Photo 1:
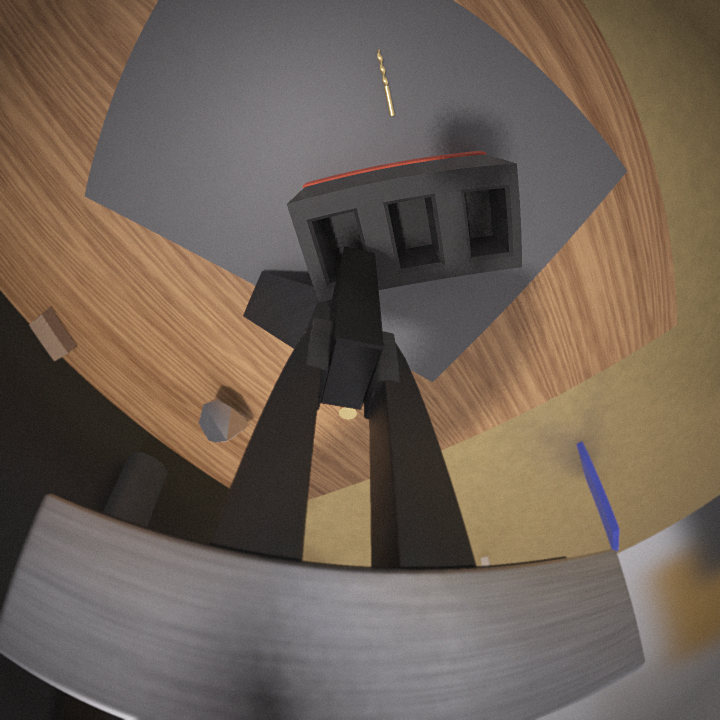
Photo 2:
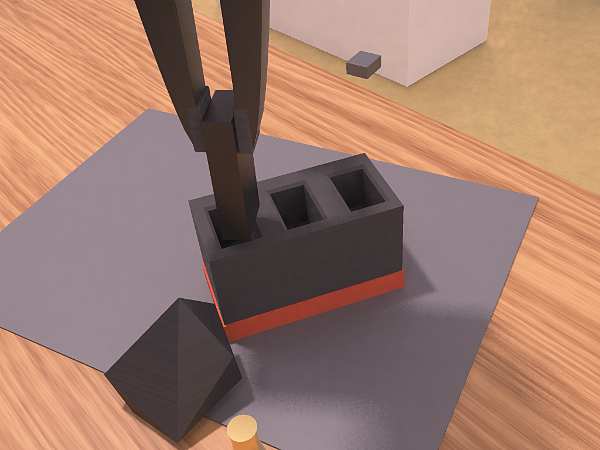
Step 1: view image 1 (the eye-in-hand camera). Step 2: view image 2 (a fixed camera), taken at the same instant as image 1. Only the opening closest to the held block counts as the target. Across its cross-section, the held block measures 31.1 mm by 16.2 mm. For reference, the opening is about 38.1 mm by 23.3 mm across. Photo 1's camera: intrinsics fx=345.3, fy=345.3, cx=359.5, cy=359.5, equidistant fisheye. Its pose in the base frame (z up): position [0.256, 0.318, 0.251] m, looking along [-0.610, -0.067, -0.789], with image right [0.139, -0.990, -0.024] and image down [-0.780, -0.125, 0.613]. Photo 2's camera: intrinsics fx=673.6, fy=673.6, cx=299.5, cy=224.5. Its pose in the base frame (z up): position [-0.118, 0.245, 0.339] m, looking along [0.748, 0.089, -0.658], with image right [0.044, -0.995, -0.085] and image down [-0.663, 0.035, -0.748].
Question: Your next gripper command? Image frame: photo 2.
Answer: Twist the held block 26.7° counterclockwise, as seen from its rear end. Move the held block 5.5 mm left and 12.2 mm away from the camera. Then guide it straight in.
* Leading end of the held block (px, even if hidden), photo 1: (352, 275)
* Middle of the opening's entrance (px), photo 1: (341, 249)
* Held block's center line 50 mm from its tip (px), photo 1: (350, 326)
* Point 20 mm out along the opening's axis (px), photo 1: (338, 263)
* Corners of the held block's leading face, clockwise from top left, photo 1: (345, 247), (372, 253), (359, 300), (334, 295)
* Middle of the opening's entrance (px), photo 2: (232, 222)
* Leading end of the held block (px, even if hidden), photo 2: (241, 222)
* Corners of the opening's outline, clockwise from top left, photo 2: (207, 208), (242, 199), (258, 235), (221, 246)
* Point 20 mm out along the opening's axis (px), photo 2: (227, 196)
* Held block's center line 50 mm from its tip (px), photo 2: (231, 155)
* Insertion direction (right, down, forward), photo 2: [0.08, 0.75, 0.66]
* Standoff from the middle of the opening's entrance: 8.2 mm
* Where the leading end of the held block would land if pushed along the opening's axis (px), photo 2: (243, 233)
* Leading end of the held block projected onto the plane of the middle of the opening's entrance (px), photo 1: (353, 269)
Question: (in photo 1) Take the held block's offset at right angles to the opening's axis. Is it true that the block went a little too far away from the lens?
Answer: Yes
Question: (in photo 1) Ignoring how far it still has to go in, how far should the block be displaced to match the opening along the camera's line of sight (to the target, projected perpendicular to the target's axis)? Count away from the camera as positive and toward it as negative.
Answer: -10.4 mm
